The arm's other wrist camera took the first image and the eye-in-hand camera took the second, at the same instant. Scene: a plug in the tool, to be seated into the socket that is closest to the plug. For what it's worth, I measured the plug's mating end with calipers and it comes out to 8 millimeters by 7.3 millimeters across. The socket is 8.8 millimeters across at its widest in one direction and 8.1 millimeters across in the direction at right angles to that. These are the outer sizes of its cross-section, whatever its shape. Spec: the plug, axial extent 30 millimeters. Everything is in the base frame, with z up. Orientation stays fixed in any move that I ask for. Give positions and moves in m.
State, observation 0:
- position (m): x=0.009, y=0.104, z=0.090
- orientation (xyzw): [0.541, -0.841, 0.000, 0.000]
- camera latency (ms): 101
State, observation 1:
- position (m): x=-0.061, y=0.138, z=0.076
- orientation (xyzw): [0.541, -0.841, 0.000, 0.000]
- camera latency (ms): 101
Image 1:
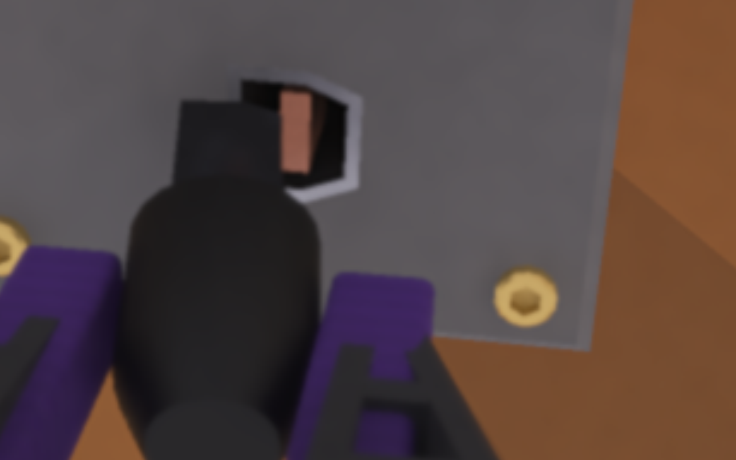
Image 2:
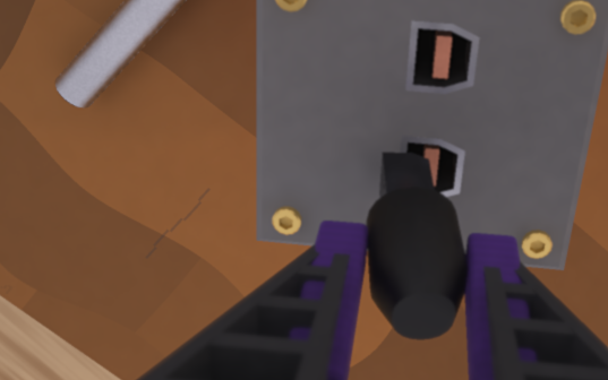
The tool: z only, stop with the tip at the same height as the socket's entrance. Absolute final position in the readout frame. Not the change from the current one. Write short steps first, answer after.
Now at x=-0.061, y=0.138, z=0.076
Move by x=0.000, y=0.000, z=-0.002
x: -0.061 + 0.000 = -0.061
y: 0.138 + 0.000 = 0.138
z: 0.076 - 0.002 = 0.074
=> x=-0.061, y=0.138, z=0.074
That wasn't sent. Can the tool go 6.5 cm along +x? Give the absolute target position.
x=0.004, y=0.138, z=0.076
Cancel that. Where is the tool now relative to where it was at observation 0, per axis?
x=-0.070, y=0.034, z=-0.014
